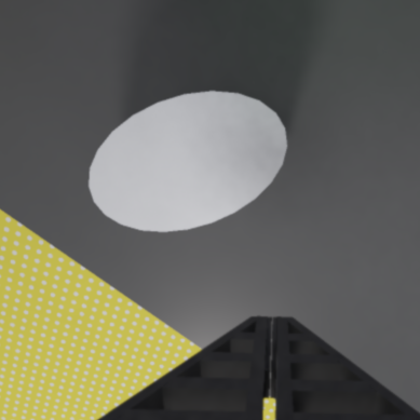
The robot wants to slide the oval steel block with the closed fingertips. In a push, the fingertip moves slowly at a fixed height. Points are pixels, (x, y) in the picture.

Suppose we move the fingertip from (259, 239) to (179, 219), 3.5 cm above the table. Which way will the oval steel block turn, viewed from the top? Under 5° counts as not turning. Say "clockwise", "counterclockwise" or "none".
clockwise
